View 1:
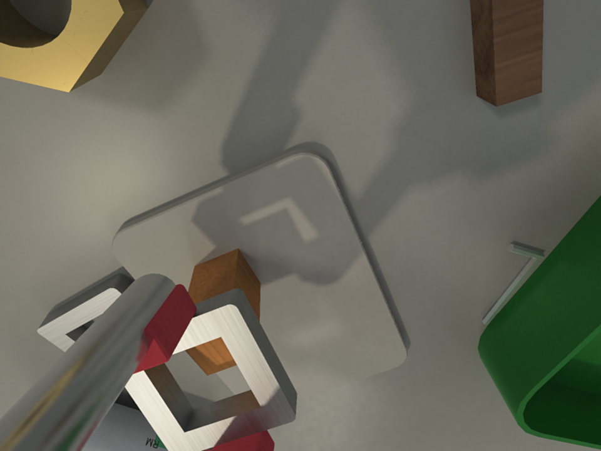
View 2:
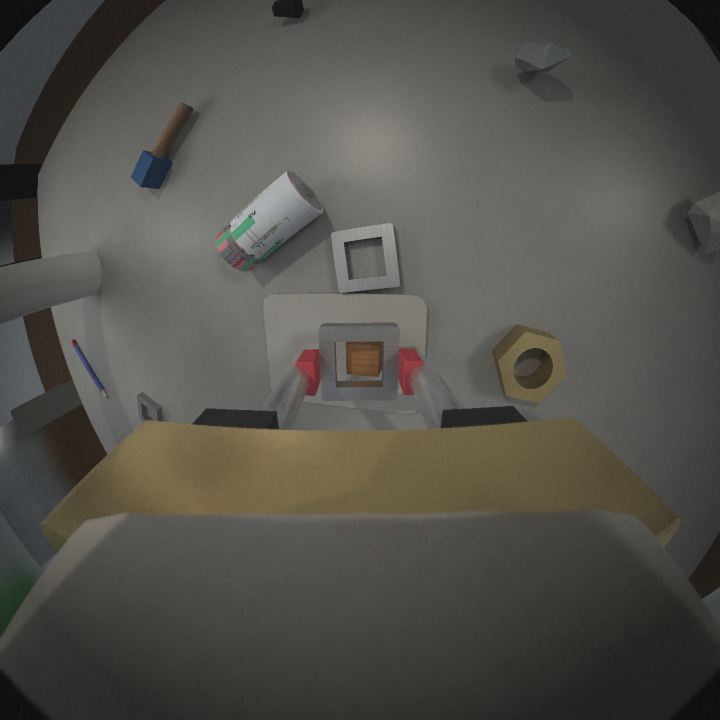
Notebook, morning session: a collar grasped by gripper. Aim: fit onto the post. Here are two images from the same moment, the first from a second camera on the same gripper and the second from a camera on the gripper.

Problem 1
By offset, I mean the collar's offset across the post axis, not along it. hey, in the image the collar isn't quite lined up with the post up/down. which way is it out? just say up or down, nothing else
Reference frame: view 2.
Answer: up
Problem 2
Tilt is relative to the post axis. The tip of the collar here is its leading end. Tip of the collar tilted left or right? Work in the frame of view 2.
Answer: Left
